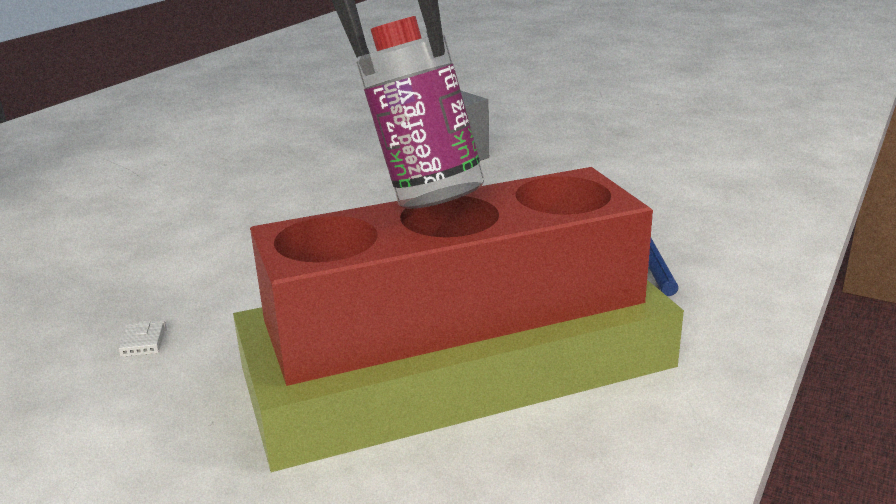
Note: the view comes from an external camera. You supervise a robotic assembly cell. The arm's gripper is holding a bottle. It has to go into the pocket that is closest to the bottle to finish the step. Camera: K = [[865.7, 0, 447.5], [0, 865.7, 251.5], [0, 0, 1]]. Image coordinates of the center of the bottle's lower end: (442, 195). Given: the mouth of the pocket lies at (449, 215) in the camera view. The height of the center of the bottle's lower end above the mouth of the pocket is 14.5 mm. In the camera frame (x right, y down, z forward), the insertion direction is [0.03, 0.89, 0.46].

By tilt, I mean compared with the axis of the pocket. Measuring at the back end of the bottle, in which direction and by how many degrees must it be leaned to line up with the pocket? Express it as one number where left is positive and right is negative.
-14°
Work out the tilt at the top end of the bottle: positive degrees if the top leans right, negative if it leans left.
-14°
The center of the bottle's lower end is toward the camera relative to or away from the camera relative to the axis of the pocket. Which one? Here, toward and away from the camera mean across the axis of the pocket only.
Toward
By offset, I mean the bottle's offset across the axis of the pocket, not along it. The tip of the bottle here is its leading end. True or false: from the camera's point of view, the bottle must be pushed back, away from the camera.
True
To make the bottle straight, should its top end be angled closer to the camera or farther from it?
It should be angled closer to the camera.
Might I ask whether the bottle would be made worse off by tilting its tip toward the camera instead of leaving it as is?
Yes
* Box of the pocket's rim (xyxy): [400, 195, 499, 237]
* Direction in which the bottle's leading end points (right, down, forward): [0.27, 0.93, 0.24]
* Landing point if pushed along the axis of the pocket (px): (443, 218)
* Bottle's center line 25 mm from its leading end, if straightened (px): (440, 152)
